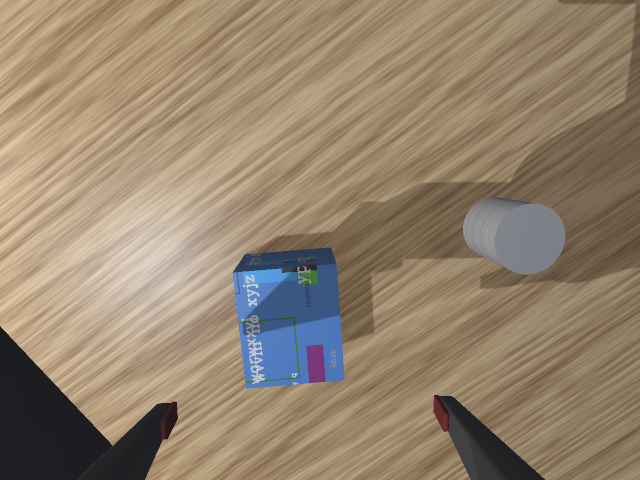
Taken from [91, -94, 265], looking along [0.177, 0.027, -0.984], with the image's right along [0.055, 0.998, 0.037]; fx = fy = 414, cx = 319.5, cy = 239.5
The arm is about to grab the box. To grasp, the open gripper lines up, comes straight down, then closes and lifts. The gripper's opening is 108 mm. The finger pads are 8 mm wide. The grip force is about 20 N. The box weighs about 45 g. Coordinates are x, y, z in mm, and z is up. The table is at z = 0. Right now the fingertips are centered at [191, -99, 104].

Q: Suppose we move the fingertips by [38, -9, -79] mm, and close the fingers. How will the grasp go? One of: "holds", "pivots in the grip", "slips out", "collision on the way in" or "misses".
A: misses

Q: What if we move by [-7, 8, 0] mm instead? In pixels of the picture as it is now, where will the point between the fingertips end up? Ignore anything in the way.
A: [324, 388]

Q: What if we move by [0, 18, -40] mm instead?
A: [341, 359]
